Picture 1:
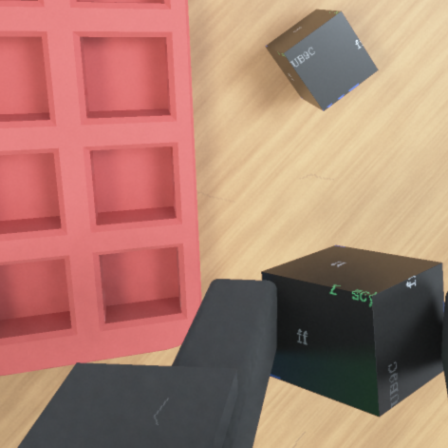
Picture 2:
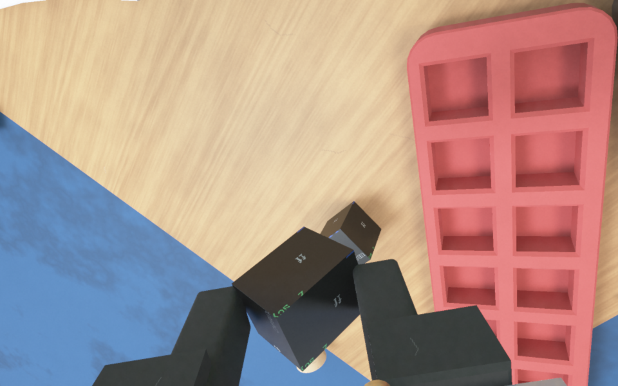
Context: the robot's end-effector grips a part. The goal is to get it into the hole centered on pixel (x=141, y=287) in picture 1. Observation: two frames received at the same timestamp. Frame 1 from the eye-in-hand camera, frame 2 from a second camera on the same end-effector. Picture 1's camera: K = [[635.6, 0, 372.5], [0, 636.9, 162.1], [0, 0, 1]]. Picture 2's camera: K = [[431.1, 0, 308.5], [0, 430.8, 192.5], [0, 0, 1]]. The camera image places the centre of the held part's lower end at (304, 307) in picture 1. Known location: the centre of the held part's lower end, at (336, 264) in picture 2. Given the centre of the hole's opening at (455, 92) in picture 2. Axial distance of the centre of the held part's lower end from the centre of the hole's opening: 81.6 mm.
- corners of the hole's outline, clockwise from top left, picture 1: (98, 256), (178, 248), (182, 315), (104, 326)
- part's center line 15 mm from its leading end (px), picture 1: (357, 320)
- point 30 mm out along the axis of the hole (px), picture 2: (451, 115)
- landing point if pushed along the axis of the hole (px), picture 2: (384, 158)
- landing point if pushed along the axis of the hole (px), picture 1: (242, 197)

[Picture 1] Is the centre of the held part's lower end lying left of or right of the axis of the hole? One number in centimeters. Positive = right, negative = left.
3.77

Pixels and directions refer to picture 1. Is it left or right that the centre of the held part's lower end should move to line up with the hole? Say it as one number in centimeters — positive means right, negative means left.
-3.77

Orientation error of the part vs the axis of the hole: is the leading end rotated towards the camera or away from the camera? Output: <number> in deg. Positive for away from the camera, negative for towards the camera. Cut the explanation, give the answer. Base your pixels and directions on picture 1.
2.8

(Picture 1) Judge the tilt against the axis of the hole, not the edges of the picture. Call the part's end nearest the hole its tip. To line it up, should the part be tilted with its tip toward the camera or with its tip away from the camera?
Tilt it 2.8° with its tip toward the camera.

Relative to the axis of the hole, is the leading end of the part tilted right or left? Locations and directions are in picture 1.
left

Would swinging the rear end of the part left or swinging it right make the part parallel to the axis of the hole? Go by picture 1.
left

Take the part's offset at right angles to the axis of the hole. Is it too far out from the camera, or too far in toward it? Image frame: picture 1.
Too far in toward the camera, 20.9 mm.

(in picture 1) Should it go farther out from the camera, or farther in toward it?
Farther out from the camera, 20.9 mm.

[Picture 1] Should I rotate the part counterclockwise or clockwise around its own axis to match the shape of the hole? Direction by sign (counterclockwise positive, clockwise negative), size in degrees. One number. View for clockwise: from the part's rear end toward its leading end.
0.0

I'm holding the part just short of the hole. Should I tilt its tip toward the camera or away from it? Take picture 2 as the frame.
Away from the camera.

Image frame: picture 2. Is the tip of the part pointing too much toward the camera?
Yes
